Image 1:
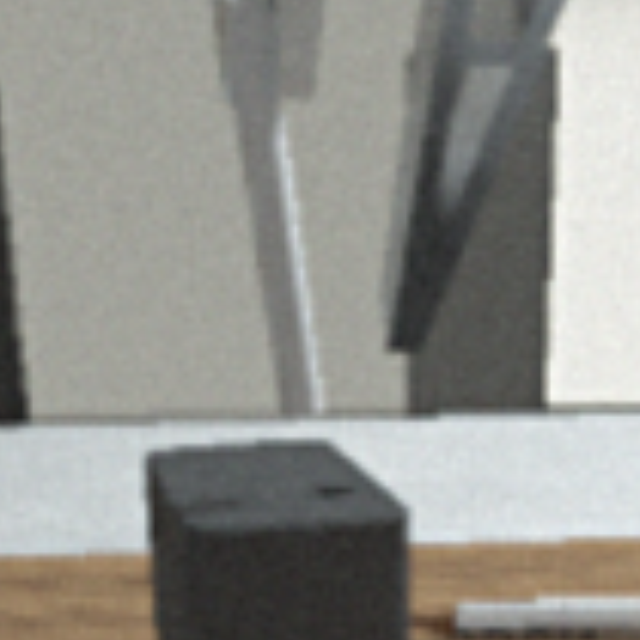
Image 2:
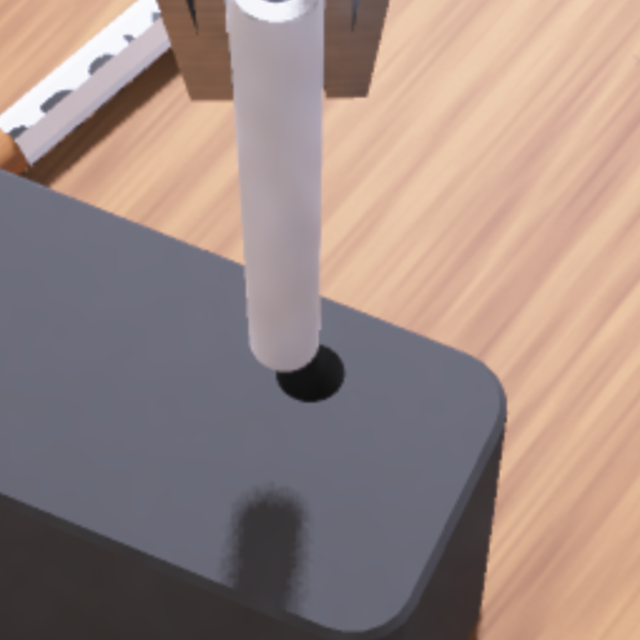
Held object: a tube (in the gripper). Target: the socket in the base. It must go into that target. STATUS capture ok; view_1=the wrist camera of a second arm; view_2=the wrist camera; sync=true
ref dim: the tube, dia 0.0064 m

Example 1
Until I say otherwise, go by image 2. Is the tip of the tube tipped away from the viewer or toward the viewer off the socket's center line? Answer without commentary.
Away

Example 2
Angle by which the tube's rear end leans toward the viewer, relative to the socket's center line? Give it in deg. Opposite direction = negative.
9

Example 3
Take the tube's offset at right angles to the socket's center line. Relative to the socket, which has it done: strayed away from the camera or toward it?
toward

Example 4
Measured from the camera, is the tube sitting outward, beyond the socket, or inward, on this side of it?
Inward

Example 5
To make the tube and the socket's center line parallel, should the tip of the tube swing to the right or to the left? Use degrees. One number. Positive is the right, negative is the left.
1

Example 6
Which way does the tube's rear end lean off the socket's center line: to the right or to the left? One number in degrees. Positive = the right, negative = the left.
1

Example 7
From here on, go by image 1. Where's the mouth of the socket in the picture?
(333, 491)

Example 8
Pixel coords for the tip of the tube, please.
(301, 413)

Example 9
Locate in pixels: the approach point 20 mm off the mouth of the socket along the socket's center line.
(330, 350)

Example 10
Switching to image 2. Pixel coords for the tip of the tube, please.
(284, 338)

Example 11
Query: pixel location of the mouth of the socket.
(310, 372)

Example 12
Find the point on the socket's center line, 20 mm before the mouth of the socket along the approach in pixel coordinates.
(305, 245)

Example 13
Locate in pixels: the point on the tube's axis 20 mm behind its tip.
(281, 233)

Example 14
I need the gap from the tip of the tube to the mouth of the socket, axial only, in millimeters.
11.6

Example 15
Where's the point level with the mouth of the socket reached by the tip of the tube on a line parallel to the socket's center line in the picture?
(288, 407)

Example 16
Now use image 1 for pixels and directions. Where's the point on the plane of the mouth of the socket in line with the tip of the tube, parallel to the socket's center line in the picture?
(303, 492)

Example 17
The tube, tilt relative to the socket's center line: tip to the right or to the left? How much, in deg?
7 degrees right
